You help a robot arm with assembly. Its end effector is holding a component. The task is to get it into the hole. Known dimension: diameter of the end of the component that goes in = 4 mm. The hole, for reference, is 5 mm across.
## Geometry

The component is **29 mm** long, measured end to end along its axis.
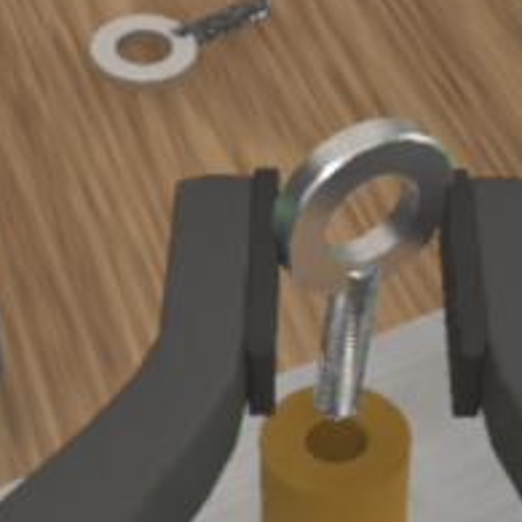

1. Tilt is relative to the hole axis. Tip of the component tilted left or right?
Left
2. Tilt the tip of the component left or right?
Right
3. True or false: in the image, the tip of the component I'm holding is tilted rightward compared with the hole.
False
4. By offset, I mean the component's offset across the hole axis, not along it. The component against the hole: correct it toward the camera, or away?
toward the camera
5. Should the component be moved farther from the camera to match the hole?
No
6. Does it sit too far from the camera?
Yes.
